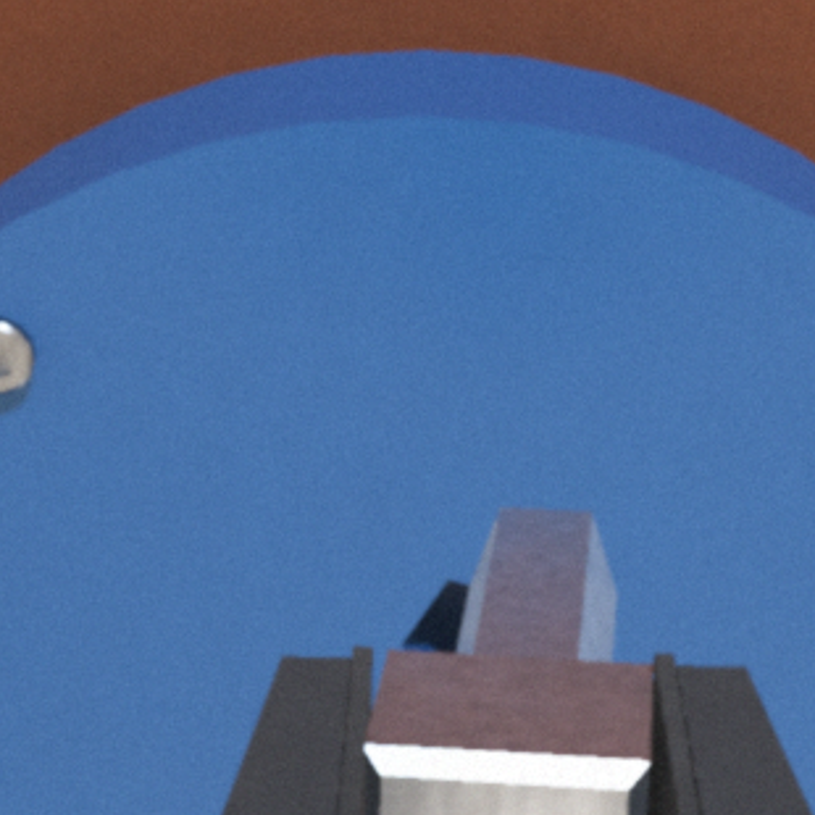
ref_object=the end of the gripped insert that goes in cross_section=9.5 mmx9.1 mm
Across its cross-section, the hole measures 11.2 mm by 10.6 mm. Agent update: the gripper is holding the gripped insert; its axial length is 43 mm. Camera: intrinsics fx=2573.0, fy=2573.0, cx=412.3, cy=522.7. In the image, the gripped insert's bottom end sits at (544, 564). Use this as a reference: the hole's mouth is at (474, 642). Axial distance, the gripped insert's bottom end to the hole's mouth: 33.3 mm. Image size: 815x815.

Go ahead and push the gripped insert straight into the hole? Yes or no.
No. Swing the gripped insert's back end 4° right, pivoting on its tip. Turn it 14° clockwise, as seen from its back end. Move the gripped insert 5.2 mm left and 21.1 mm away from the camera. Then slide it straight in.
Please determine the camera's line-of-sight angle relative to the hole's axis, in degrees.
25
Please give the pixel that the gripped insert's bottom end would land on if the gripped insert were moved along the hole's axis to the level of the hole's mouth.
(532, 392)
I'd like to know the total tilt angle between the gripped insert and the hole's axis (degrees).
5
